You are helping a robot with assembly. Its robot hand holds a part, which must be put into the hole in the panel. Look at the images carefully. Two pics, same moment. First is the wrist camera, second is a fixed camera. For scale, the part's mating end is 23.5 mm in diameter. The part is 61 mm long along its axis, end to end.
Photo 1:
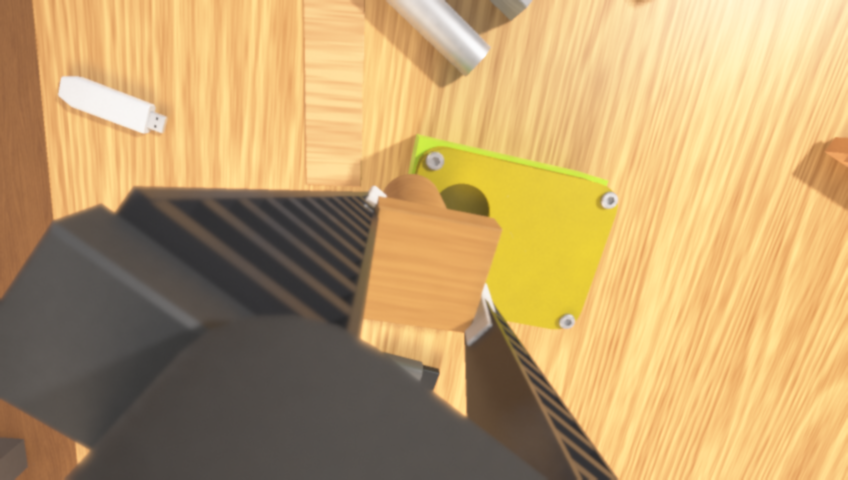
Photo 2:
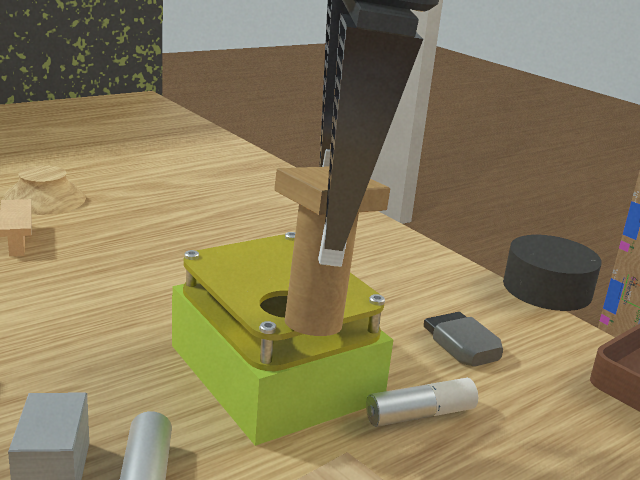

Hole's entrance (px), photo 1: [460, 213]
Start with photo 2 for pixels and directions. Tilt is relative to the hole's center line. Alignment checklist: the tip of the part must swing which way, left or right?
right
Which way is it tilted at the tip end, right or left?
left
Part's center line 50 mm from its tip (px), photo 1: [423, 257]
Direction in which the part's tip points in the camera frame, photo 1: [-0.10, -0.38, 0.92]
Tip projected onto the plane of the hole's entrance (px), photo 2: [313, 326]
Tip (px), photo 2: [313, 323]
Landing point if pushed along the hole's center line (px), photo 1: [410, 202]
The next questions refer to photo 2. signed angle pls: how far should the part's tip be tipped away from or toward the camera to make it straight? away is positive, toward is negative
+6°
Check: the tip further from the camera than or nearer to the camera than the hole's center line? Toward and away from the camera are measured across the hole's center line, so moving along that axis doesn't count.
Nearer
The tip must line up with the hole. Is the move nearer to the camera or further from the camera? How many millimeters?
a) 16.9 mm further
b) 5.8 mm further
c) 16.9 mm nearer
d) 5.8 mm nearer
a
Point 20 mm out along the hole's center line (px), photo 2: [290, 261]
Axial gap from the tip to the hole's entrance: 1.5 mm
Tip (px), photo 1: [410, 203]
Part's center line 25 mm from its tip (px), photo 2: [321, 265]
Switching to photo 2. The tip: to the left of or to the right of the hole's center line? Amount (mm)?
Right, 11.5 mm
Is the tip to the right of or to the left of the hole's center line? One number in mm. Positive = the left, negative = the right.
-11.5
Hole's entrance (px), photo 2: [287, 303]
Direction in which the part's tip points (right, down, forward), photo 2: [-0.13, 0.94, 0.31]
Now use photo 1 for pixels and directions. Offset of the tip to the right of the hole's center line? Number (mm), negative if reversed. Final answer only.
-19.9
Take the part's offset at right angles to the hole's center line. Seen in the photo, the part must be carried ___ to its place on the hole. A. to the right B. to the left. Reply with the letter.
A
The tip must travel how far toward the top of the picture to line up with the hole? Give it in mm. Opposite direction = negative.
-4.5
